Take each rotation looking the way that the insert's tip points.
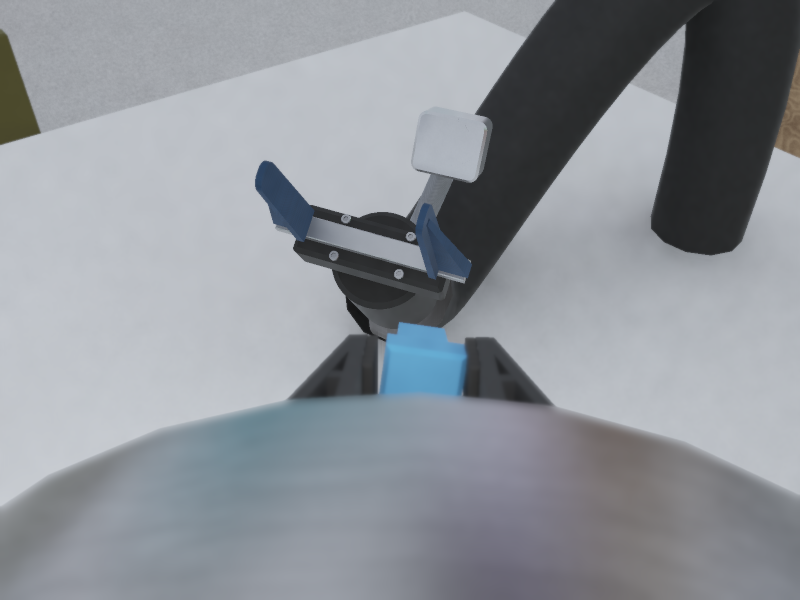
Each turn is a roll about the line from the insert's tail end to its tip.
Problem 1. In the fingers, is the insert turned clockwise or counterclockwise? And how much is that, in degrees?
7 deg clockwise
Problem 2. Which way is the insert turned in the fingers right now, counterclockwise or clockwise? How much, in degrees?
7 deg clockwise
